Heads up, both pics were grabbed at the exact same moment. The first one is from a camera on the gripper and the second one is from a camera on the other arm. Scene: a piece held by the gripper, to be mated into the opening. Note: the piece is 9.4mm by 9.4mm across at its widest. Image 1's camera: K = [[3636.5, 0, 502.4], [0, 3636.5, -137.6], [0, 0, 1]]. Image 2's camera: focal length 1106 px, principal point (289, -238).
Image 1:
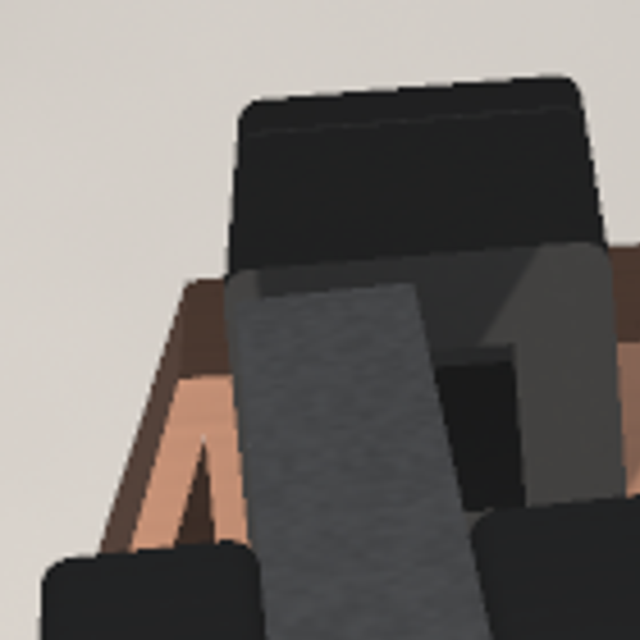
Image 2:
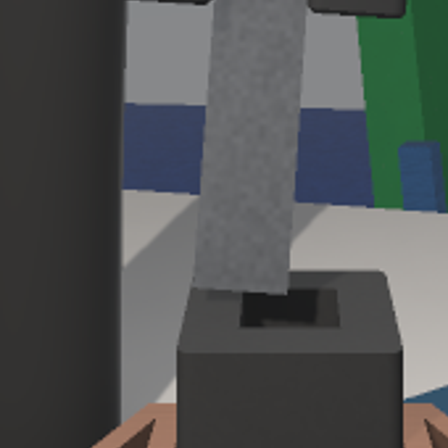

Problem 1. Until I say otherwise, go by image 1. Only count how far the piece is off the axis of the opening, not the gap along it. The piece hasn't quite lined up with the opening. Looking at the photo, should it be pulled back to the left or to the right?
It should be pulled back to the right.
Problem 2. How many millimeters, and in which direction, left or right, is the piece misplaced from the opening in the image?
5 mm, left
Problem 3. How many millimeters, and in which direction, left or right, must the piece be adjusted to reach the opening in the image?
5 mm, right
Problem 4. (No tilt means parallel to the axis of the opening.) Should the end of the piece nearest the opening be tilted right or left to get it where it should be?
right
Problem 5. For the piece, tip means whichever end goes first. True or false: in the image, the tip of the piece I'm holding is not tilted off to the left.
False
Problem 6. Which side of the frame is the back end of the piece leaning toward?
Right
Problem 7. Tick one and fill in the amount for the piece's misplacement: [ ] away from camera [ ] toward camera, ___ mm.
Toward camera, 4 mm
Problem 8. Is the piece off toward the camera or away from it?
toward
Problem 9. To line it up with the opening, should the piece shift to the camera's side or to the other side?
the other side
